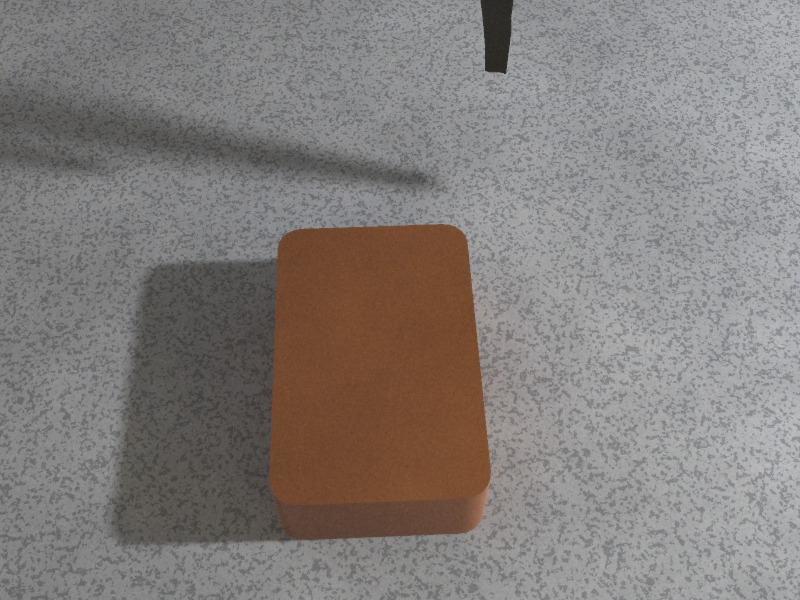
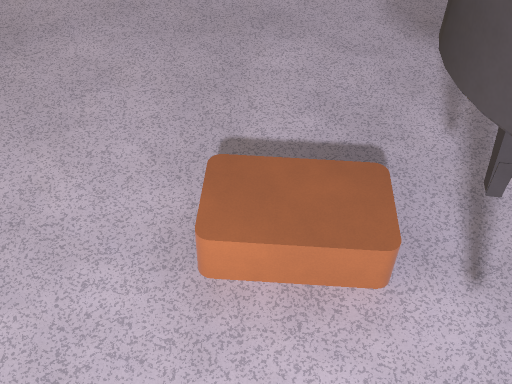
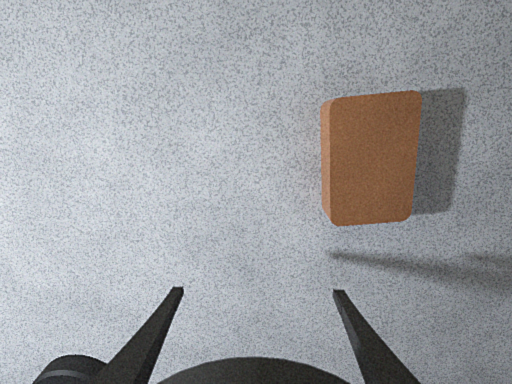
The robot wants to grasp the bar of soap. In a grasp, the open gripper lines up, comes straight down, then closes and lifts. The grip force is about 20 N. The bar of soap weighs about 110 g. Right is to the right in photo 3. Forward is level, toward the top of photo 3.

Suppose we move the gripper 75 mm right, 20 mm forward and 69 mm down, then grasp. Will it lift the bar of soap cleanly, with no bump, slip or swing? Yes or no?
No

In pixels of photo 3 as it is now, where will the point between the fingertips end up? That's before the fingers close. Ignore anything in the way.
[348, 217]

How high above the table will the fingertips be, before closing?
3 mm

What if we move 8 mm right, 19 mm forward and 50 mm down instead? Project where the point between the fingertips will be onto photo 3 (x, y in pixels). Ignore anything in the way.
[268, 227]

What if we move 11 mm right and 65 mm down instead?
[271, 240]

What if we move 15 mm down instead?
[258, 275]

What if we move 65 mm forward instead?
[258, 188]

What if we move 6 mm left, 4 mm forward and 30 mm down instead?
[250, 258]

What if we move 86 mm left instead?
[116, 289]

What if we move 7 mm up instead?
[257, 298]

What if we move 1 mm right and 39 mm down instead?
[260, 256]
